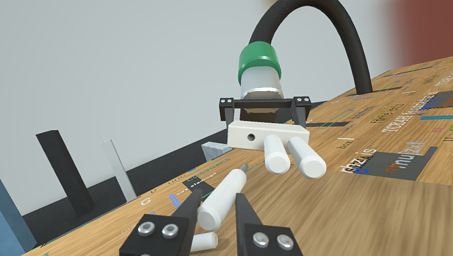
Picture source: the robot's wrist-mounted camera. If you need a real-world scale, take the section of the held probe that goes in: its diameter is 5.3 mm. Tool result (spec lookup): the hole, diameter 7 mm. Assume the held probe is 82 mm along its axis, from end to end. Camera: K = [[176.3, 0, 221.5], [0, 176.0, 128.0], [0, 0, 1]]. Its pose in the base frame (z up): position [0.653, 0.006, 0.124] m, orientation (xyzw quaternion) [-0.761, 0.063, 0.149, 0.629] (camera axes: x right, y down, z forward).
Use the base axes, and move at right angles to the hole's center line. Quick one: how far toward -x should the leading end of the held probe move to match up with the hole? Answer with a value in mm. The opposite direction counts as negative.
-9.1

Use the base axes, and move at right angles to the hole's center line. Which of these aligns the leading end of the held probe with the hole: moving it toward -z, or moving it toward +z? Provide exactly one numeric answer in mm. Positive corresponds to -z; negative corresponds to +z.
-21.4

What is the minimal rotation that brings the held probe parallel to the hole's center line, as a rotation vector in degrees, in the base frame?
[3, 0, 9]

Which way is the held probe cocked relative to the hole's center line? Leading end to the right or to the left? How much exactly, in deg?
Right, 9°

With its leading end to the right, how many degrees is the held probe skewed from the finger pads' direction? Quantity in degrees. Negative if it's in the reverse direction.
20

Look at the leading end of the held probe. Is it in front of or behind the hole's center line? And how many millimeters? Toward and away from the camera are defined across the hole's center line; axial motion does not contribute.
Behind, 23.1 mm

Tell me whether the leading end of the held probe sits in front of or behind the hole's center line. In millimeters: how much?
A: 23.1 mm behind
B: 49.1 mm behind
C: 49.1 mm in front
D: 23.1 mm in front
A

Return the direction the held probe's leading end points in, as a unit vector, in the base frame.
[0.26, 0.96, -0.13]
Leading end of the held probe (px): [247, 164]
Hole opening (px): [251, 137]
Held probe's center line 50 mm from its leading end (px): [229, 189]
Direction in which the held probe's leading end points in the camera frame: [0.37, -0.15, 0.92]
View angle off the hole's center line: 13°

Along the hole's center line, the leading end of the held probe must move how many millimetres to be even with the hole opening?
Unclear when looking along the axis: about 0 to 10 mm. A side view would settle it.
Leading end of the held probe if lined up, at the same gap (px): [250, 139]
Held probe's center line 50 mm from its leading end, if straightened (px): [241, 192]
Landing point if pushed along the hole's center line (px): [248, 161]
